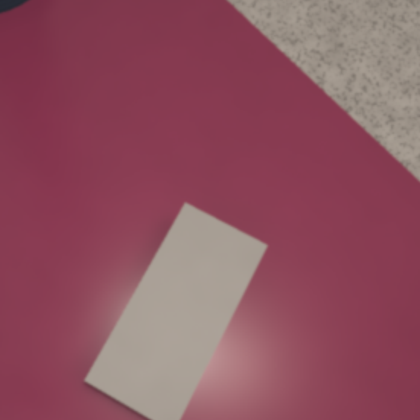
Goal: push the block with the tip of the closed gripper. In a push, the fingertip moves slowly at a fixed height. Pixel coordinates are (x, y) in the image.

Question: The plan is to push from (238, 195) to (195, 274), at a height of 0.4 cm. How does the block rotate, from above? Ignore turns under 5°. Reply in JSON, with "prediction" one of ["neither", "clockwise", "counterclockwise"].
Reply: {"prediction": "neither"}
